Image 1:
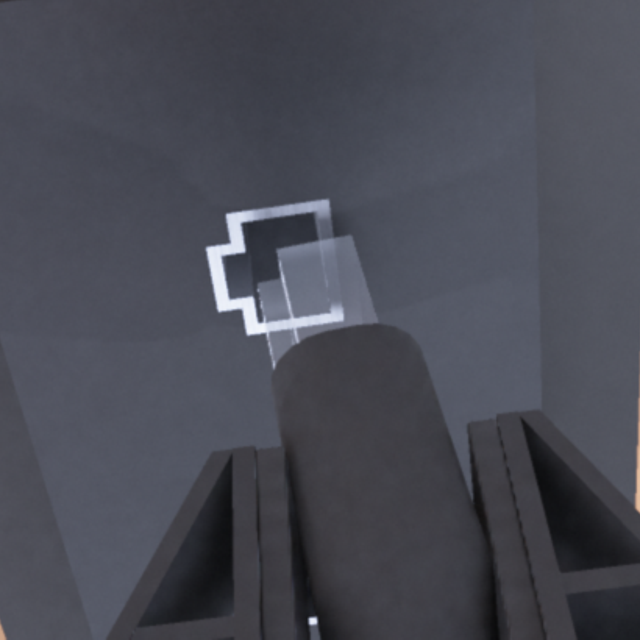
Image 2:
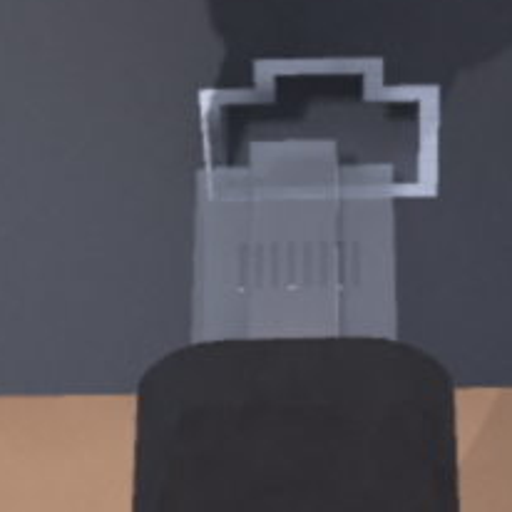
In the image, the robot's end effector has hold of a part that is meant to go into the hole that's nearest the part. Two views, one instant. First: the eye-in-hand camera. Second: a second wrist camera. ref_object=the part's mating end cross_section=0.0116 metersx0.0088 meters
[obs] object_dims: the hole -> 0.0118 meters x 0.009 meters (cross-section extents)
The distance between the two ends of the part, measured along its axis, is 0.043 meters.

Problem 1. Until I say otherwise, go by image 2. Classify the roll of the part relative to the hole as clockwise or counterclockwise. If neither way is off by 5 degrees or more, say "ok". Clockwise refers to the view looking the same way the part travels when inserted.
ok
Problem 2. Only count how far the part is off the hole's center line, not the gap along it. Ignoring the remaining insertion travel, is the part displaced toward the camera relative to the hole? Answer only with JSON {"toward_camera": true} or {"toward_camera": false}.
{"toward_camera": false}
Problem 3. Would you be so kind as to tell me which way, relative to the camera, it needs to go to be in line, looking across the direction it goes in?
Toward the camera
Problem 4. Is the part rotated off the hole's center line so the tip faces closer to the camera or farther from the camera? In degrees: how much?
closer, 3 degrees
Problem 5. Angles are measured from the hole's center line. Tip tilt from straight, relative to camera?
3° toward the camera.
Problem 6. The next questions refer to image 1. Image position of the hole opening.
x=286, y=268
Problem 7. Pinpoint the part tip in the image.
x=321, y=290
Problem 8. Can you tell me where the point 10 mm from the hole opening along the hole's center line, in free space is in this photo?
x=297, y=342
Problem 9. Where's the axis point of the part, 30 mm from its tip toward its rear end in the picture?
x=389, y=547
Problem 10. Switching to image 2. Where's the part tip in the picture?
x=296, y=200
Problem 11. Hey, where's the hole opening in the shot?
x=321, y=143
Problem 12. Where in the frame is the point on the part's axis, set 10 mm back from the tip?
x=296, y=331
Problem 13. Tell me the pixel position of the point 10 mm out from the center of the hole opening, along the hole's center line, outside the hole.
x=321, y=266
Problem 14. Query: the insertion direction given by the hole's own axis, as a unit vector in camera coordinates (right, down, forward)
[-0.01, -0.82, 0.57]
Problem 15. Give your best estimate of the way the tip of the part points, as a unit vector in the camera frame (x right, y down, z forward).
[-0.01, -0.86, 0.52]
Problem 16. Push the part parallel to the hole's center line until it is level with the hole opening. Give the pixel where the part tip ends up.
x=297, y=177
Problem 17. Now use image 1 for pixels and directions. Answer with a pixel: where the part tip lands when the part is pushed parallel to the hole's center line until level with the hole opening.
x=319, y=277
